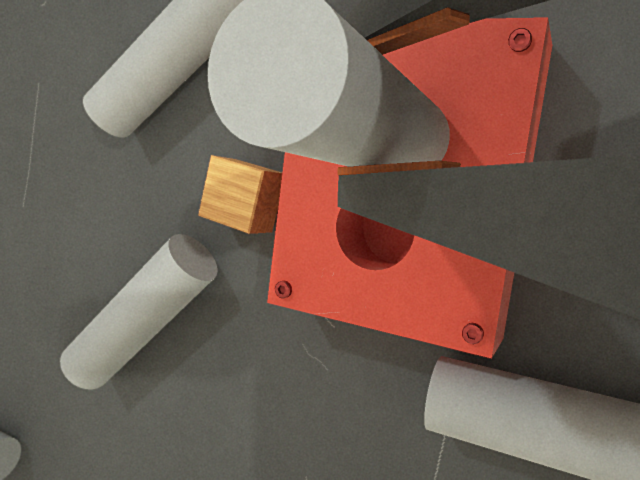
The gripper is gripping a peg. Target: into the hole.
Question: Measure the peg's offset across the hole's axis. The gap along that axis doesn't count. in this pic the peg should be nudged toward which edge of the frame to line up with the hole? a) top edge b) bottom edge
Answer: b

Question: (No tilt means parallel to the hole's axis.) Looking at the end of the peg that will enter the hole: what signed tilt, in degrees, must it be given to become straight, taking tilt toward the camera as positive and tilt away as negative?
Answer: 2°

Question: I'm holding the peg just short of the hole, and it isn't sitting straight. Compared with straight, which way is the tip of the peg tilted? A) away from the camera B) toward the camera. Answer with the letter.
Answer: A

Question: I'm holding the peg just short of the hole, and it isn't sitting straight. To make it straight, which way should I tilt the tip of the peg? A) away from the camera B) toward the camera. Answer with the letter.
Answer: B

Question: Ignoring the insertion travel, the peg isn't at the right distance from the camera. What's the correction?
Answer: Move it farther from the camera.
